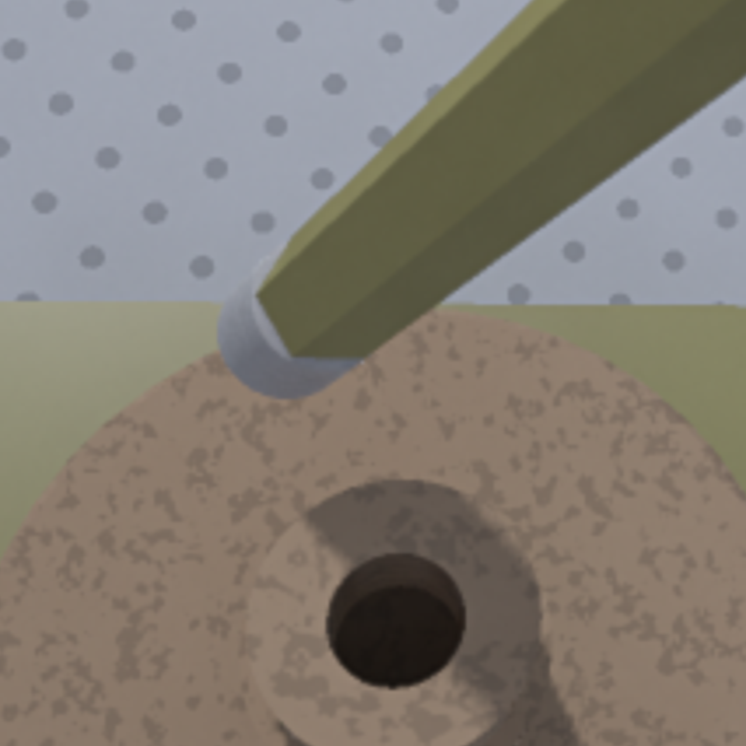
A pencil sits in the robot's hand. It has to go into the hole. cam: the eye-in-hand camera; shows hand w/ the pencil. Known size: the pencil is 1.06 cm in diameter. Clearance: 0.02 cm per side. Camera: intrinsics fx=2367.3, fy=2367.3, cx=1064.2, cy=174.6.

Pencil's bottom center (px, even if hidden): (283, 335)
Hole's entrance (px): (396, 620)
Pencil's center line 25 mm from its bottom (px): (369, 262)
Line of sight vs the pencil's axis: 18°
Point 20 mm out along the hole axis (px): (394, 589)
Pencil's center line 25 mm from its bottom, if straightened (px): (265, 255)
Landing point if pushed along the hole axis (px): (290, 364)
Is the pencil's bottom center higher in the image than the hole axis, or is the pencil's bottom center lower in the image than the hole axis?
Higher
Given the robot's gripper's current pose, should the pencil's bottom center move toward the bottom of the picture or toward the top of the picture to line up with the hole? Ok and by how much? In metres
0.0209 m down
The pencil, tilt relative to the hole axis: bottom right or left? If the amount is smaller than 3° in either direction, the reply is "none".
Left
